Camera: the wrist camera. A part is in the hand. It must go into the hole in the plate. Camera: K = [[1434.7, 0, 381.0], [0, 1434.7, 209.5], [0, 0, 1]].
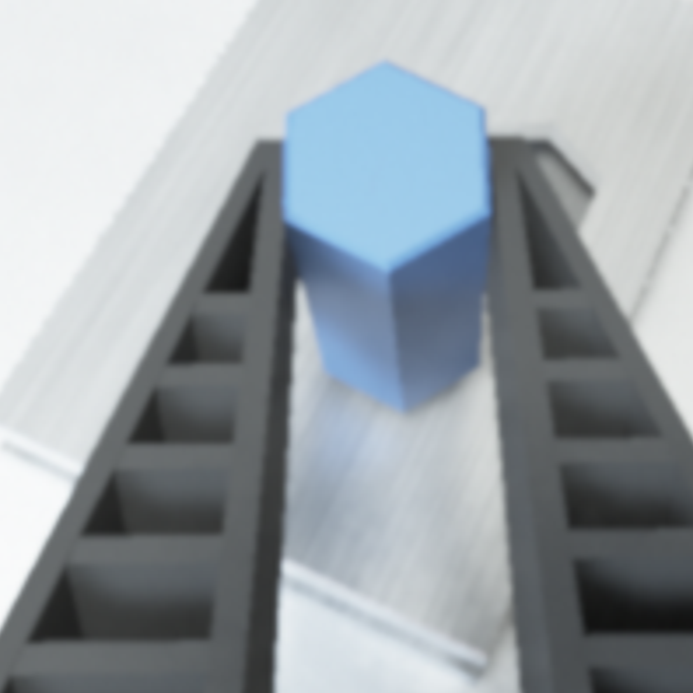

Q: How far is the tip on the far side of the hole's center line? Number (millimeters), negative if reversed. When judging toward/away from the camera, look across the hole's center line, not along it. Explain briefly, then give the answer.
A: Tip at (401, 328), hole at (522, 183)
Gap along the axis ≈ 4.7 mm
Pushed straight in, it lands at (400, 344)
Its miss has a component of 177.8 px to the near side
Scale that way ≈ 6.79 px/mm
Offset = 177.8 / 6.79 = 26.2 mm
Final answer: -26.2

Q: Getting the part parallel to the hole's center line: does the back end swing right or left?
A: Right

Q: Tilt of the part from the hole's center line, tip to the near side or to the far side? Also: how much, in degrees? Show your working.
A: Tip at (401, 328)
30 mm back along its center line: (392, 232)
If it were straight, that would be at (412, 201)
The difference has a component of 32.2 px to the near side
At about 8.37 px/mm, that's 32.2 / 8.37 = 3.8 mm
Its back end leans asin(3.8 / 30) = 7° that way, so its tip points to the far side
Final answer: Far side, 7 degrees

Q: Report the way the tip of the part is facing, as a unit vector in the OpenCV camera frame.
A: [0.04, 0.40, 0.91]

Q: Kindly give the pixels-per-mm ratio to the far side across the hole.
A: 6.3

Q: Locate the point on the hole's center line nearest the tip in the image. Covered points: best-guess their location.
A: (526, 164)
